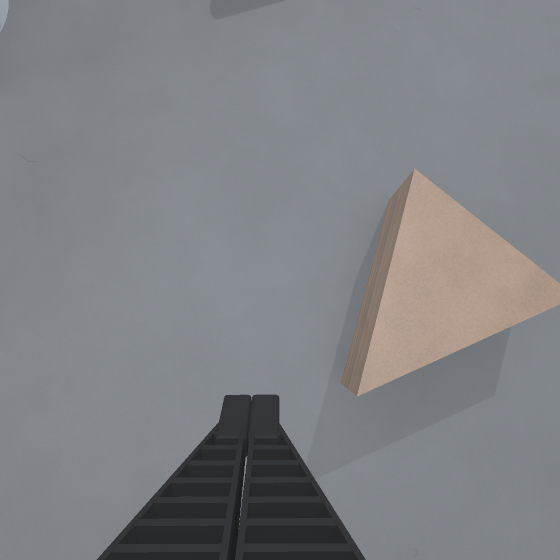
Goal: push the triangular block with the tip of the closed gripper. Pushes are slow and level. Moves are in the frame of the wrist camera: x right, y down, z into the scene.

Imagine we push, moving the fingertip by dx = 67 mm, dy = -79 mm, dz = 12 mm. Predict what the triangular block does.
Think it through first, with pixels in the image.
The push goes from [252, 403] to [426, 188].
In the image, it goes mostly up.
The center of mass is at [430, 288]. Projected to the push's height, it's at [441, 285].
The push's line passes left of the center of mass.
Pushing up, left of the center of mass, turns it clockwise.
Answer: It slides, and turns clockwise by about 15° (seen from above).

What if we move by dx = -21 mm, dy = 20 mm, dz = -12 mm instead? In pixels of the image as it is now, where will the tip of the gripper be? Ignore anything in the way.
[181, 483]

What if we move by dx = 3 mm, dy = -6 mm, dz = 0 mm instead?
[261, 386]

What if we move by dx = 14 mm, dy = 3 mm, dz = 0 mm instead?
[290, 413]
